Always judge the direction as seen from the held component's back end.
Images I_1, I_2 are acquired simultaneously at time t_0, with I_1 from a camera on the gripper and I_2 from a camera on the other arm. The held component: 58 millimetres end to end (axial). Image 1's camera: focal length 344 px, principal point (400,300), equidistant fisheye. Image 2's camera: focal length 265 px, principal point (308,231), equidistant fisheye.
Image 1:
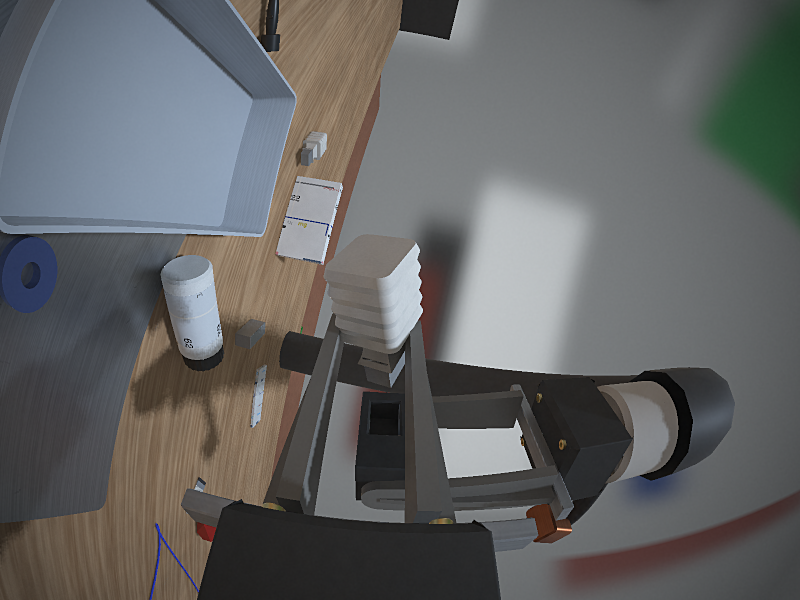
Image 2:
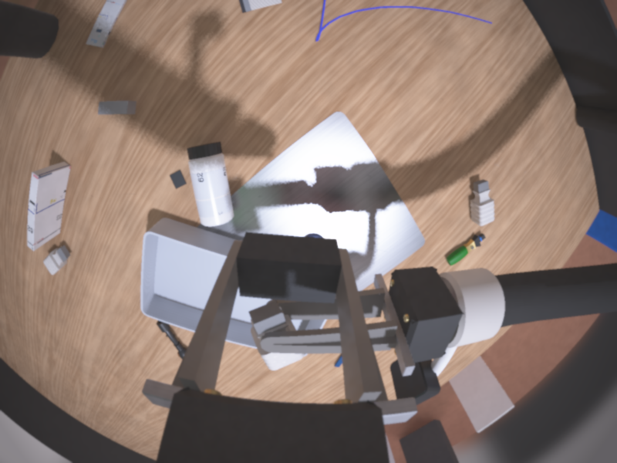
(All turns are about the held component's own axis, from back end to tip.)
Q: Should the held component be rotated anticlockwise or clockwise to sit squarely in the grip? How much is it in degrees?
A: Anticlockwise, 23.0 degrees
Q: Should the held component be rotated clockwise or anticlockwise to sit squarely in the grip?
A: Anticlockwise
